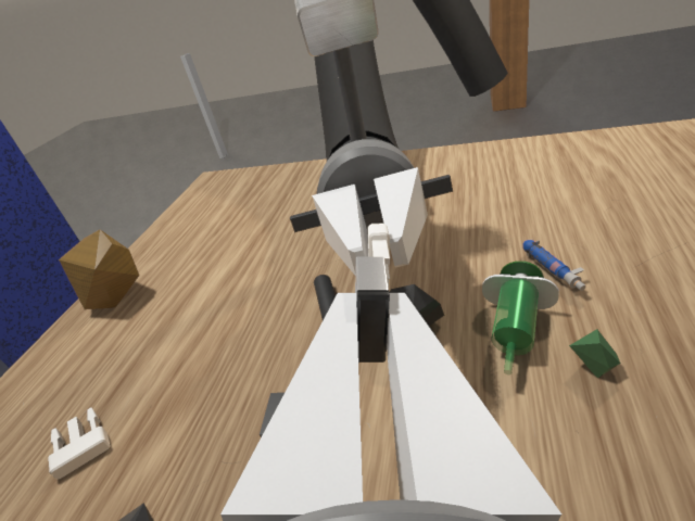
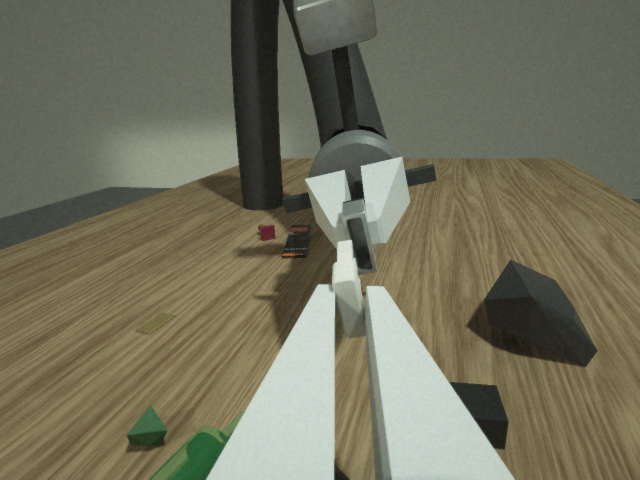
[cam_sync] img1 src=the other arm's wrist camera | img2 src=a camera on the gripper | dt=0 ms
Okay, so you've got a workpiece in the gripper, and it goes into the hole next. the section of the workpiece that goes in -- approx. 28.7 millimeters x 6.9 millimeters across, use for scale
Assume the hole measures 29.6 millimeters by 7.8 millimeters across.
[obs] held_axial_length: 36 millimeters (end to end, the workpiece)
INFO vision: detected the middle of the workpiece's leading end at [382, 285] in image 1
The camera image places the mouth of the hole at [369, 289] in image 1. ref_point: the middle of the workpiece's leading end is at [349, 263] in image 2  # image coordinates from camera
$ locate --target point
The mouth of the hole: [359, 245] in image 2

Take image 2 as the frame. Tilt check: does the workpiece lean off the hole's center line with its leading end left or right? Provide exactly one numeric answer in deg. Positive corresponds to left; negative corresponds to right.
1
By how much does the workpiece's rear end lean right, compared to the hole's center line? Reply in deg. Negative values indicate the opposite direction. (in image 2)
1
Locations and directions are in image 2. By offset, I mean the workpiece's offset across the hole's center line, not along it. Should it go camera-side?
Yes.
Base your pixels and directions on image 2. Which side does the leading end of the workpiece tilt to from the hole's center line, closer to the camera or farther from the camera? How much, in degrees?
Closer, 8°
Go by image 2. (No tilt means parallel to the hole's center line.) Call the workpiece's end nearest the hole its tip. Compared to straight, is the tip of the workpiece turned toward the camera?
Yes
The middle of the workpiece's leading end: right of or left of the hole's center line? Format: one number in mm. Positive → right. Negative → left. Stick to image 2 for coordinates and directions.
-5
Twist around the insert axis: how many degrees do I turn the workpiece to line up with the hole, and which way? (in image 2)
2°, counterclockwise
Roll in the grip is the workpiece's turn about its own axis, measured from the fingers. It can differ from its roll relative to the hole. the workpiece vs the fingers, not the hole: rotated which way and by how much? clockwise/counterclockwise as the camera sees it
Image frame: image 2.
counterclockwise, 13°
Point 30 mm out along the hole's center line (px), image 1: [366, 252]
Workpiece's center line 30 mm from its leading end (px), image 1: [378, 257]
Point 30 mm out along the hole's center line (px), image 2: [360, 271]
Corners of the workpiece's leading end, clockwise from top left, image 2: [337, 242], [351, 239], [360, 283], [347, 285]
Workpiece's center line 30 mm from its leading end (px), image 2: [350, 301]
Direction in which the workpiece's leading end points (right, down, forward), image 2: [0.05, -0.51, 0.86]
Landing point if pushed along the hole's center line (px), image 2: [349, 255]
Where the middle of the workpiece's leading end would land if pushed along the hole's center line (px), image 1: [383, 297]
